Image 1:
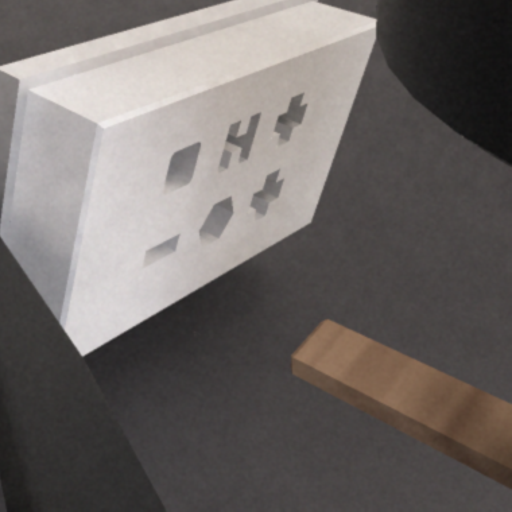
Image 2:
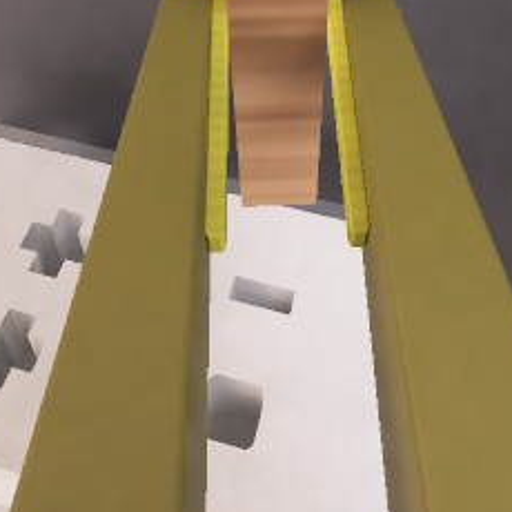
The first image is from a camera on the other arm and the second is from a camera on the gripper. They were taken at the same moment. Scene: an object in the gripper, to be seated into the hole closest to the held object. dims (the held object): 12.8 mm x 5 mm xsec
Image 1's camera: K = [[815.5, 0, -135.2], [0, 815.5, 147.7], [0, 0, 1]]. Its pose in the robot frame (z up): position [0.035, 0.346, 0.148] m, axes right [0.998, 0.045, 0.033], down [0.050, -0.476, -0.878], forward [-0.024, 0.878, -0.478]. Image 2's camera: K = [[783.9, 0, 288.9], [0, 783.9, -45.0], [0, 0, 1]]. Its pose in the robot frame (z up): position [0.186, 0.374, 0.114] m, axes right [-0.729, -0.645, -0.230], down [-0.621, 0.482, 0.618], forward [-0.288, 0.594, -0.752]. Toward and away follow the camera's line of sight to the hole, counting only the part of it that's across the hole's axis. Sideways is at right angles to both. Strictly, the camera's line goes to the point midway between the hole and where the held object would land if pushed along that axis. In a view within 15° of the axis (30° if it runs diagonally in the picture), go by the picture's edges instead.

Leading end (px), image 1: [305, 344]
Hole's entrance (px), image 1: [160, 251]
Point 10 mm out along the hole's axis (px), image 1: [198, 273]
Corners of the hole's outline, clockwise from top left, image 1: [145, 251], [180, 233], [175, 251], [141, 269]
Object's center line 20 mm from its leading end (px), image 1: [413, 397]
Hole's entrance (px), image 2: [262, 295]
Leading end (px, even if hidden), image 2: [278, 194]
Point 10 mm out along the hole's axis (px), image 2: [263, 270]
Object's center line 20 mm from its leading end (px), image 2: [278, 131]
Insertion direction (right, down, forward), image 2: [-0.05, 0.76, 0.64]
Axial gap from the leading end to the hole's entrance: 36 mm
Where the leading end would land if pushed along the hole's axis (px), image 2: [271, 295]
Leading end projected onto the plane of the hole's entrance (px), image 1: [155, 255]
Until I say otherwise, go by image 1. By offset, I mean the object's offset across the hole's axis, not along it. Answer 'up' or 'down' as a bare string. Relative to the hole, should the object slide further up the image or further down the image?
up
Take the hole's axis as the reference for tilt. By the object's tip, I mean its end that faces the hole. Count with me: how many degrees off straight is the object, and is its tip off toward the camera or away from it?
2 degrees, away from the camera.
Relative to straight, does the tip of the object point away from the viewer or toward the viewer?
away
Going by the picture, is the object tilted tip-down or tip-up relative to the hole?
tip-down
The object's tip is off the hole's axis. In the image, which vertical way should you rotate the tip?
Up
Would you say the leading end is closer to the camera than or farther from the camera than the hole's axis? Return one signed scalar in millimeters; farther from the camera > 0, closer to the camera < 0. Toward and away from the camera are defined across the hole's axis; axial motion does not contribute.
-1
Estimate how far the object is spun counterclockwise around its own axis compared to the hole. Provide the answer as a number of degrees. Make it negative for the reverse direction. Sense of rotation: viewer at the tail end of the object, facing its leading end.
+16
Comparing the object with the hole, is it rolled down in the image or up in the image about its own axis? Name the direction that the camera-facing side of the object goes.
Down
